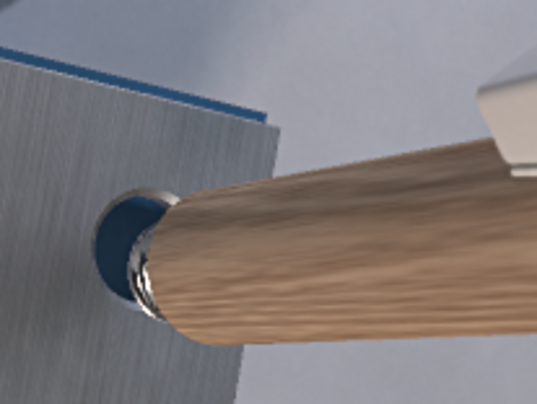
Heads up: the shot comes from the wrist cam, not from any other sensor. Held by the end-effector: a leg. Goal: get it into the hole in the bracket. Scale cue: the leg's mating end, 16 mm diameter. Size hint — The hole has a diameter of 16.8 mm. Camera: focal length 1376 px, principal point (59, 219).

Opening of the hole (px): (147, 249)
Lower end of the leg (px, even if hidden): (175, 271)
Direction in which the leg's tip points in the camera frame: [-0.36, 0.08, 0.93]
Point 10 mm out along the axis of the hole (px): (176, 250)
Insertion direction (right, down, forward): [-0.36, 0.00, 0.93]
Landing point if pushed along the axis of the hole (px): (133, 268)
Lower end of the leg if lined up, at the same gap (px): (190, 251)

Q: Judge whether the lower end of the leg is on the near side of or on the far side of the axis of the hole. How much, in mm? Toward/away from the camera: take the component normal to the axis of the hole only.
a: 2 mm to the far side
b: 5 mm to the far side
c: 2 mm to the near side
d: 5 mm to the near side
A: c

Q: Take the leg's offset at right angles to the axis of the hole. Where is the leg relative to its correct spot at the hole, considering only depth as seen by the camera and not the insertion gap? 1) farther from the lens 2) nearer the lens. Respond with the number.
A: 2

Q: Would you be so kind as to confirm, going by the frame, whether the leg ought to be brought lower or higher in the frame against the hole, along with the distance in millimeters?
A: Higher, 3 mm

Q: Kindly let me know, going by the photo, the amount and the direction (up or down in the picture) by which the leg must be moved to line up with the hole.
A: Up, 3 mm

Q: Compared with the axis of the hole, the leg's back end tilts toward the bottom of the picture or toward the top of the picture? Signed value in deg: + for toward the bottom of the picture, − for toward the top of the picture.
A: -5
